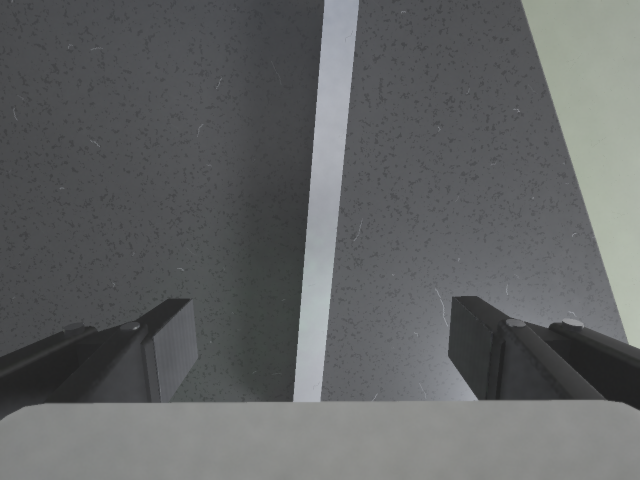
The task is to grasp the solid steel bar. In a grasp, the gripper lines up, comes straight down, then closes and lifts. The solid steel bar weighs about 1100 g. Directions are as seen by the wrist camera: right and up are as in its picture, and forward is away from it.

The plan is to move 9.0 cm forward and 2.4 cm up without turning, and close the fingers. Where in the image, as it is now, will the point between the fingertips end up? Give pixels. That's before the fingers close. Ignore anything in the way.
(321, 251)

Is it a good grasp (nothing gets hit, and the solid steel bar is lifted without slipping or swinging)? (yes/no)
yes
